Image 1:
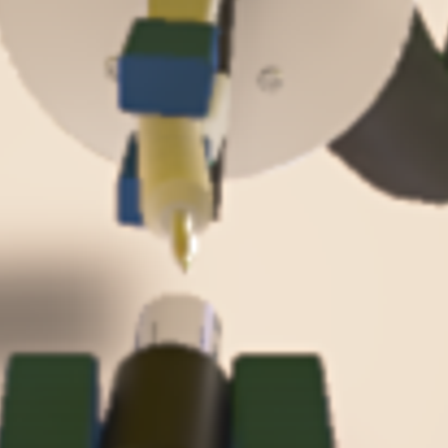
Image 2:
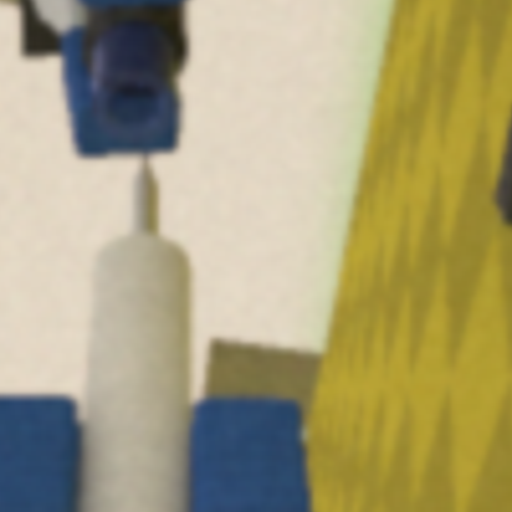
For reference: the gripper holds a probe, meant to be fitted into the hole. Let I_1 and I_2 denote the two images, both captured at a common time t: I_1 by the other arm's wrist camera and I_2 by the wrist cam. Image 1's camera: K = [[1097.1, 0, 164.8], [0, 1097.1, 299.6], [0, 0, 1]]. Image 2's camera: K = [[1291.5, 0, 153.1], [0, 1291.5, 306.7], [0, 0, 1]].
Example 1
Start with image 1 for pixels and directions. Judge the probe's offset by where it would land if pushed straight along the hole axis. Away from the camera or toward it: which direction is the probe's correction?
Away from the camera.

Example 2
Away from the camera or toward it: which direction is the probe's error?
Toward the camera.

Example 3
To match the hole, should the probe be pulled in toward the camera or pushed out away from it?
Pushed out

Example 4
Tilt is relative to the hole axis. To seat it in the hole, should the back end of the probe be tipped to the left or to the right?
right
